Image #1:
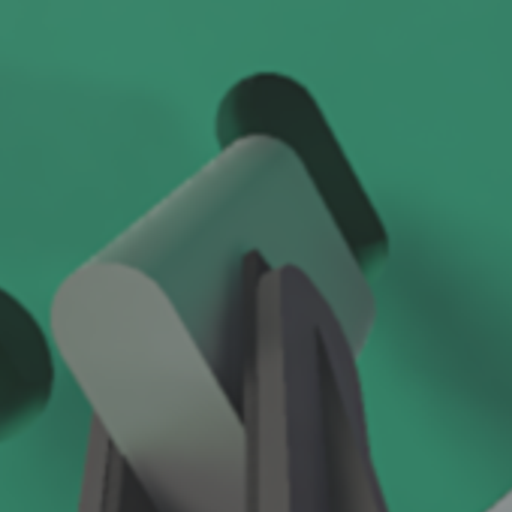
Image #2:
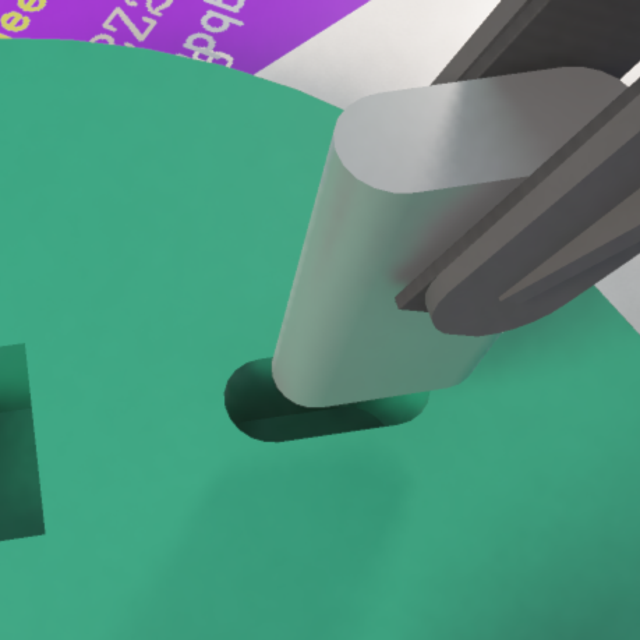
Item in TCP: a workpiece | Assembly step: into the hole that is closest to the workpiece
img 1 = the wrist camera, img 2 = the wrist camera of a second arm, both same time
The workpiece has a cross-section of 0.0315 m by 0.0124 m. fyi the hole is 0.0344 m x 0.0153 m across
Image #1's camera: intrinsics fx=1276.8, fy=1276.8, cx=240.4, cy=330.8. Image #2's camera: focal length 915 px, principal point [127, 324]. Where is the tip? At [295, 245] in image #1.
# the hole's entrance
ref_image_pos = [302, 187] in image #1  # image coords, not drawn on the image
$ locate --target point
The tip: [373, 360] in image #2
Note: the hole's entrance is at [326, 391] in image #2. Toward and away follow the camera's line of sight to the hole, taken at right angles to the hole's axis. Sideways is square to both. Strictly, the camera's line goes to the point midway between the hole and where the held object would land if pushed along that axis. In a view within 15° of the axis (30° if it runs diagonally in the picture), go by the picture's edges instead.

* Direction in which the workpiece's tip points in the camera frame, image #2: [0.03, 0.45, 0.89]
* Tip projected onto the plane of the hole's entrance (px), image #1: [309, 221]
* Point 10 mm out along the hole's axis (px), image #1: [290, 205]
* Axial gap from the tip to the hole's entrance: 12 mm

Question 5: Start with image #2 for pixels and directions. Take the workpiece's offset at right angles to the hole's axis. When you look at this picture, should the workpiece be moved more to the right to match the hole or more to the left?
left

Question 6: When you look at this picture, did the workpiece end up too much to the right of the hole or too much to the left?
right
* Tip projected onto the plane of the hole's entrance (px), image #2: [357, 395]
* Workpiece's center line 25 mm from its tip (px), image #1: [248, 307]

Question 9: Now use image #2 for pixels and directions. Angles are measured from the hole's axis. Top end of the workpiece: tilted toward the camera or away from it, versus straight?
Toward

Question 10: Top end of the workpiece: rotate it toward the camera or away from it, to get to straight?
Away
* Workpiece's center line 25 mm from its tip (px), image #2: [414, 279]

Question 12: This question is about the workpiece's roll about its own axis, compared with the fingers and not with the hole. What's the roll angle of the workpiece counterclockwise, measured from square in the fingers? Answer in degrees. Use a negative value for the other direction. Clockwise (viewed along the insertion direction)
0
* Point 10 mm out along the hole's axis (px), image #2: [338, 363]
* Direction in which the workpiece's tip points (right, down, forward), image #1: [0.26, -0.34, 0.90]

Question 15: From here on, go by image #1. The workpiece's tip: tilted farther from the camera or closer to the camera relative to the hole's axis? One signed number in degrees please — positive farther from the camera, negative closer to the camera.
-2

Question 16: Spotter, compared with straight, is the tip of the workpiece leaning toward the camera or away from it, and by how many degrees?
Toward the camera, 2°
